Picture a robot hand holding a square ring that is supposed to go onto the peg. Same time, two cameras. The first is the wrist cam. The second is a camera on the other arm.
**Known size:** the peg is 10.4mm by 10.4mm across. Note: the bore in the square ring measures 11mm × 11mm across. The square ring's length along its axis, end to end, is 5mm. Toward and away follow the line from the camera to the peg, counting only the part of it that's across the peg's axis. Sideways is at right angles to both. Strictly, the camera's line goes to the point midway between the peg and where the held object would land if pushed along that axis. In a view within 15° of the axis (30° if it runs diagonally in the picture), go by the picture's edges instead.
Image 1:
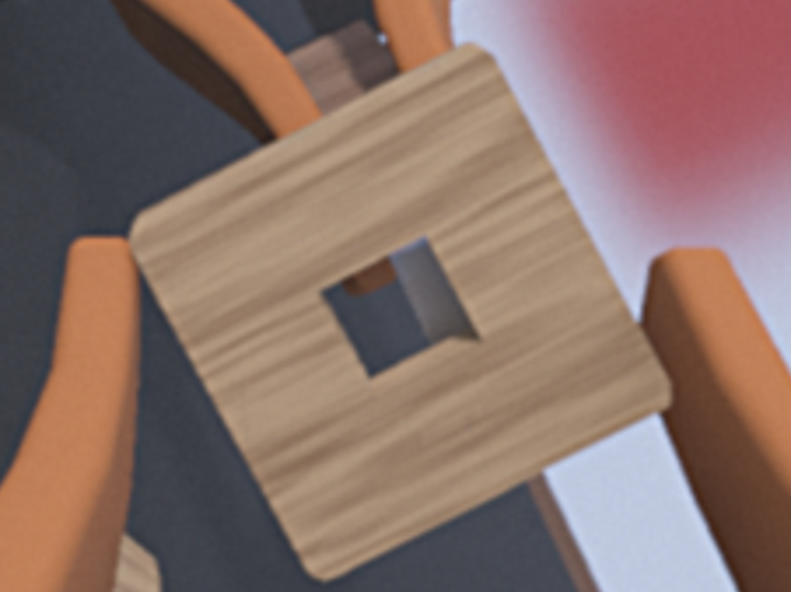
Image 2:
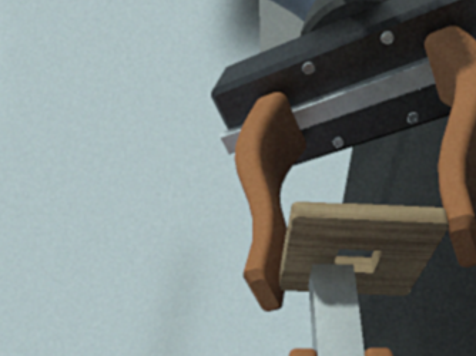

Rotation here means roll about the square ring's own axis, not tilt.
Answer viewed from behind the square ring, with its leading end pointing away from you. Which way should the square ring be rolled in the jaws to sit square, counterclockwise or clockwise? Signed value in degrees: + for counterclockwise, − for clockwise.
-29.3
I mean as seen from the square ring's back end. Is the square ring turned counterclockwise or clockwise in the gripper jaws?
Counterclockwise
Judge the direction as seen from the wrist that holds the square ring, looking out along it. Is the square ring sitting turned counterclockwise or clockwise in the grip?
Counterclockwise
